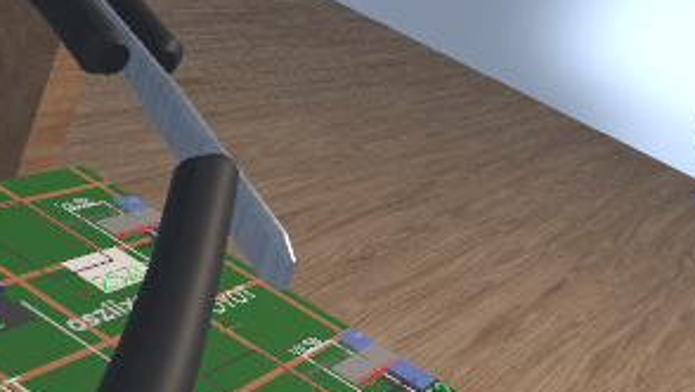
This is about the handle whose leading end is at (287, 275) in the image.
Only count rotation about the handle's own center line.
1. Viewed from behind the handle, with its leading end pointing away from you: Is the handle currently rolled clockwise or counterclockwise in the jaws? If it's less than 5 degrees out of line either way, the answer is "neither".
Clockwise
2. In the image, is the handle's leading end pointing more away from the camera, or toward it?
Toward
